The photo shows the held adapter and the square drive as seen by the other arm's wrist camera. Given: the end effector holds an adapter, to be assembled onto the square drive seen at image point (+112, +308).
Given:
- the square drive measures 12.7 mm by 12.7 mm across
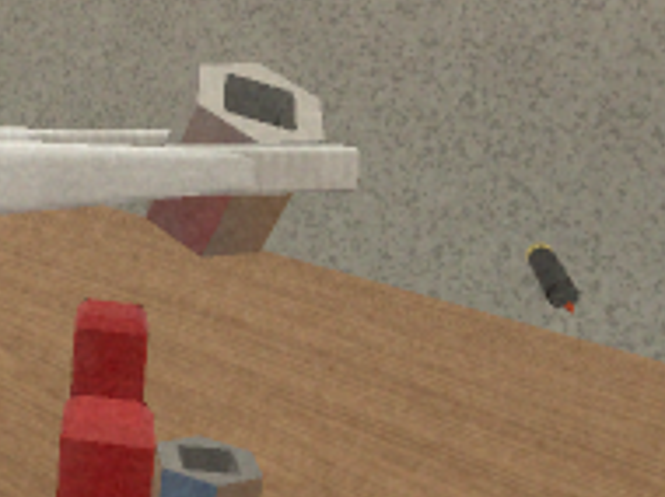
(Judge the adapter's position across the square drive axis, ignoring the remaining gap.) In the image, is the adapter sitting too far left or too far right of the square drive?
Right
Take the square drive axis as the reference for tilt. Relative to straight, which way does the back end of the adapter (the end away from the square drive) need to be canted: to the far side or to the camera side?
Far side
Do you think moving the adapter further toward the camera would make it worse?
No
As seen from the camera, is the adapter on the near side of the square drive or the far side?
far
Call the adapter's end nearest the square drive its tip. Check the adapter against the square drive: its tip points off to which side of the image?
Left
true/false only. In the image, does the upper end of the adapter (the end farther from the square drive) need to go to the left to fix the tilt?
true
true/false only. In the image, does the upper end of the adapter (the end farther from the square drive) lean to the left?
false
